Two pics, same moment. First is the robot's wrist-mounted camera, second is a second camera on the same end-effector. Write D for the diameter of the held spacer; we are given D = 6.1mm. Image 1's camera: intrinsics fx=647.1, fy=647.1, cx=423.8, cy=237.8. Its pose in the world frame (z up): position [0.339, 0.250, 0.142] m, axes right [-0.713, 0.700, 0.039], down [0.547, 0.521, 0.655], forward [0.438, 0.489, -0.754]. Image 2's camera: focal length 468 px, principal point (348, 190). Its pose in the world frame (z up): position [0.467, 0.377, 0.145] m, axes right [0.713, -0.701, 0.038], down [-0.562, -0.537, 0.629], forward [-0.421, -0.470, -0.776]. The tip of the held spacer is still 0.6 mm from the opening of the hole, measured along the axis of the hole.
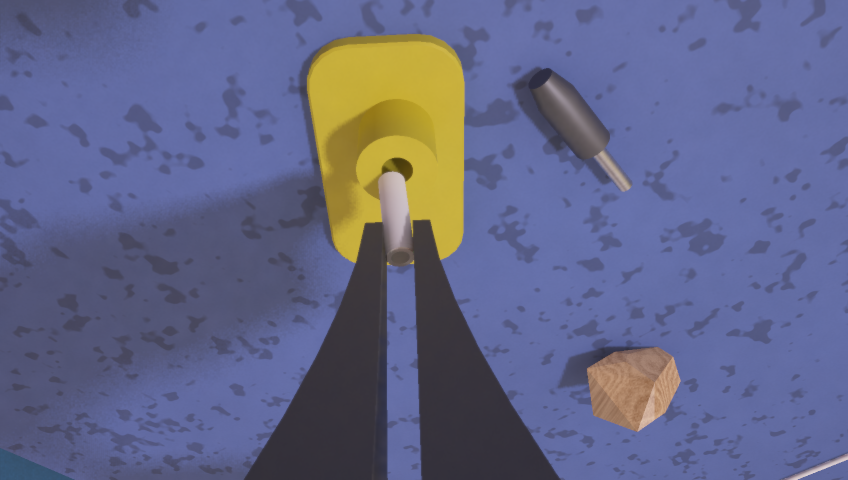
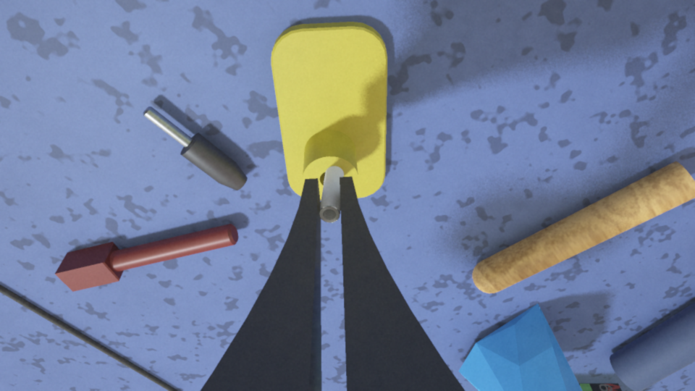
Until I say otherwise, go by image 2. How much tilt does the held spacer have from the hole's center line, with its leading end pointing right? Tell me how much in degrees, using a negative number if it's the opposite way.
4
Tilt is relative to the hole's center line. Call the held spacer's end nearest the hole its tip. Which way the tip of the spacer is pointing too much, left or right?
It points too much to the right.
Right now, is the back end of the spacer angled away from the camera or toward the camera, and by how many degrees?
Toward the camera, 7 degrees
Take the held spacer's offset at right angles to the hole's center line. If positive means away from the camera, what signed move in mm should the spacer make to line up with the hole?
+2.6 mm
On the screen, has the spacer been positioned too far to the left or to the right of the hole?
It has been positioned too far to the right.
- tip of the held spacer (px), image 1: (391, 181)
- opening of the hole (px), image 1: (397, 170)
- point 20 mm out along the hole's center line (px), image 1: (397, 227)
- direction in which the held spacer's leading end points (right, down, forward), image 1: [-0.12, -0.73, 0.67]
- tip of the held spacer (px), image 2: (334, 174)
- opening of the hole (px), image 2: (330, 179)
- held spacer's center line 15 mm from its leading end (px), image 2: (331, 199)
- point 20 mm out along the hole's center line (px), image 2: (331, 220)
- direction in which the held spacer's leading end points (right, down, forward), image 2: [0.04, -0.54, 0.84]
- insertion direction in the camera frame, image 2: [-0.04, -0.63, 0.78]
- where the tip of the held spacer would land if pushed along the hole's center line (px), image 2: (334, 173)
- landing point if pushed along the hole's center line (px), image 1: (391, 180)
